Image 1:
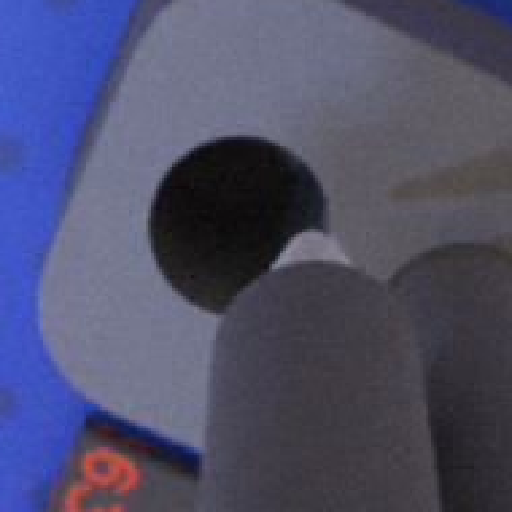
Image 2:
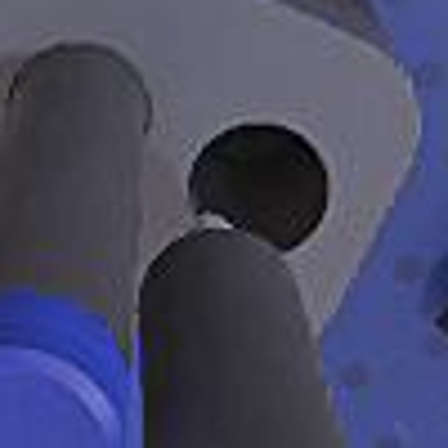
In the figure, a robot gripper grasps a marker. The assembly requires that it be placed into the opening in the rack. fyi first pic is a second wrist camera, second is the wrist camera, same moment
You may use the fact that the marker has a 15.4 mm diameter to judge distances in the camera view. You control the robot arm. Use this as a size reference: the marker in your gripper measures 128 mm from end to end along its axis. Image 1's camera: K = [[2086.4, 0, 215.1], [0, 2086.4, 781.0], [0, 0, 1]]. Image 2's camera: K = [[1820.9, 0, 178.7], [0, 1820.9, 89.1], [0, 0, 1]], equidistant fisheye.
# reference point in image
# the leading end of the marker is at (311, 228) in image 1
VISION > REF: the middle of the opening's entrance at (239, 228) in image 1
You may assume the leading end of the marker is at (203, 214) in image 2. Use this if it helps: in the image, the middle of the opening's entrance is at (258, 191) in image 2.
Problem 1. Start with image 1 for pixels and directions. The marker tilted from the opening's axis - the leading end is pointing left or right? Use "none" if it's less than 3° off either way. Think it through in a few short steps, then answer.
Leading end at (311, 228)
50 mm back along its center line: (317, 461)
If it were straight, that would be at (341, 430)
The difference has a component of 23.7 px left
At about 15.01 px/mm, that's 23.7 / 15.01 = 1.6 mm
Its back end leans asin(1.6 / 50) = 2° that way, so its leading end points right
Answer: none

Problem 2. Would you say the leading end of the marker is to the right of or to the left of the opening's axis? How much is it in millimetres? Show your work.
Leading end at (311, 228), opening at (239, 228)
Gap along the axis ≈ 4.6 mm
Pushed straight in, it lands at (309, 214)
Its miss has a component of 70.2 px right
Scale that way ≈ 11.21 px/mm
Offset = 70.2 / 11.21 = 6.3 mm
Answer: Right, 6.3 mm

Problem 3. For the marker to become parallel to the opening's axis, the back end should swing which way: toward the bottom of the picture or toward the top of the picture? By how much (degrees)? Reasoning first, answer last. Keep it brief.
Leading end at (311, 228)
50 mm back along its center line: (317, 461)
If it were straight, that would be at (341, 430)
The difference has a component of 31.8 px toward the bottom of the picture
At about 14.22 px/mm, that's 31.8 / 14.22 = 2.2 mm
Its back end leans asin(2.2 / 50) = 3° that way, so its leading end points toward the top of the picture
Answer: Up, 3°

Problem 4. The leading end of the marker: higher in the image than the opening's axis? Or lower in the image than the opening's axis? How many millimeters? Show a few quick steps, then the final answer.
Leading end at (311, 228), opening at (239, 228)
Gap along the axis ≈ 4.6 mm
Pushed straight in, it lands at (309, 214)
Its miss has a component of 13.7 px toward the top of the picture
Scale that way ≈ 11.22 px/mm
Offset = 13.7 / 11.22 = 1.2 mm
Answer: Higher, 1.2 mm
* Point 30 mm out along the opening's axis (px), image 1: (243, 333)
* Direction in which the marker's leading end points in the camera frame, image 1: [0.03, -0.54, 0.84]
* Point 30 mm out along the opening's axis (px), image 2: (271, 284)
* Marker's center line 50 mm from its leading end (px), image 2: (230, 374)
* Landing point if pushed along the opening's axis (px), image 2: (203, 201)
